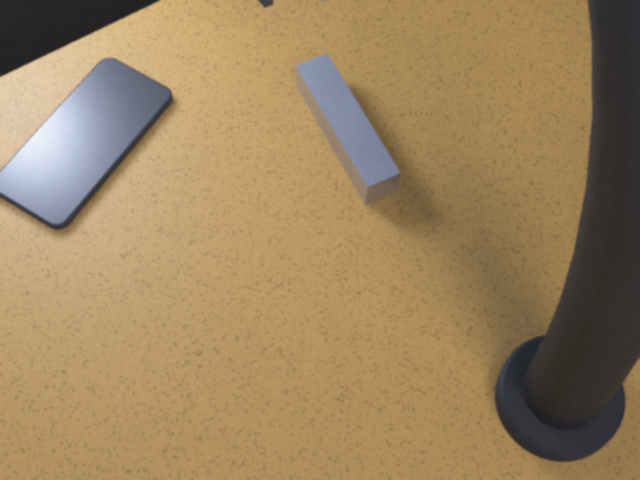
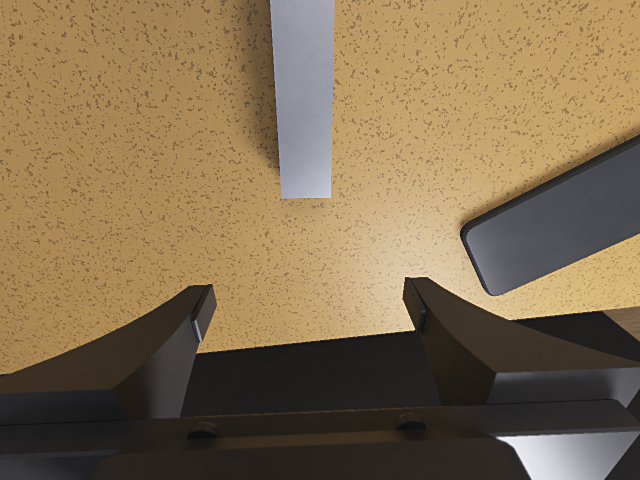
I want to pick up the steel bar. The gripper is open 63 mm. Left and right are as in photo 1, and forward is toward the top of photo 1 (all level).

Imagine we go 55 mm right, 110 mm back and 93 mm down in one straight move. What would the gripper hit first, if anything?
Nothing
